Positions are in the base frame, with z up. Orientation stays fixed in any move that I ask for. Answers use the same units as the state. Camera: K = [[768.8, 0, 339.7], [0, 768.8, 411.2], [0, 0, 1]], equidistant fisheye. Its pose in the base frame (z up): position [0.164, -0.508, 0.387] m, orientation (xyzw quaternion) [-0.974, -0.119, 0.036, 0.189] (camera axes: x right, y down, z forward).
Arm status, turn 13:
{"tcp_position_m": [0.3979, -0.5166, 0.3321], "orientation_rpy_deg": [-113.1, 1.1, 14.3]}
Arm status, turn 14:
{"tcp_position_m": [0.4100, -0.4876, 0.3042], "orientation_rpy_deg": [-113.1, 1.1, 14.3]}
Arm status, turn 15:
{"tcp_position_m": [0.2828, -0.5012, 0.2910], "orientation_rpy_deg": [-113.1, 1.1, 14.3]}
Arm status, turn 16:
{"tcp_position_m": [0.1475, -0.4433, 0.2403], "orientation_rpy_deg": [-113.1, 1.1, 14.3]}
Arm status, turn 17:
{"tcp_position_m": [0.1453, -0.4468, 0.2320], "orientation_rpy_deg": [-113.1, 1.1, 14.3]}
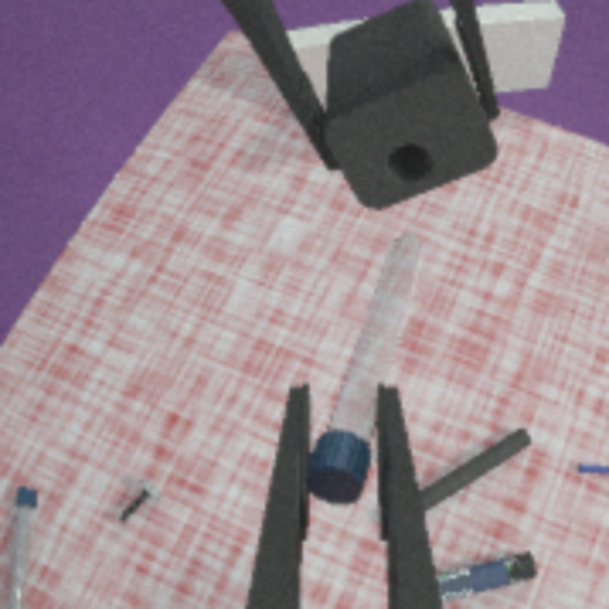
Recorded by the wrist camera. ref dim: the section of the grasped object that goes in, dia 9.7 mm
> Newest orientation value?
[-113.1, 1.1, 14.3]

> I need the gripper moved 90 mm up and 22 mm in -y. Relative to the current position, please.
[0.0000, -0.0220, 0.0900]

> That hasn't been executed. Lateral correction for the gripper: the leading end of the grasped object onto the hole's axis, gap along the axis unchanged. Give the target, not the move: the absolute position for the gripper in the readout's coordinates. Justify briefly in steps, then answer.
Now at [0.1453, -0.4468, 0.2320]
Move by [-0.0008, 0.0051, 0.0121]
x: 0.1453 - 0.0008 = 0.1445
y: -0.4468 + 0.0051 = -0.4417
z: 0.2320 + 0.0121 = 0.2441
Final answer: [0.1445, -0.4417, 0.2441]

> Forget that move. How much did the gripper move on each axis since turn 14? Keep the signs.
[-0.2647, 0.0408, -0.0722]
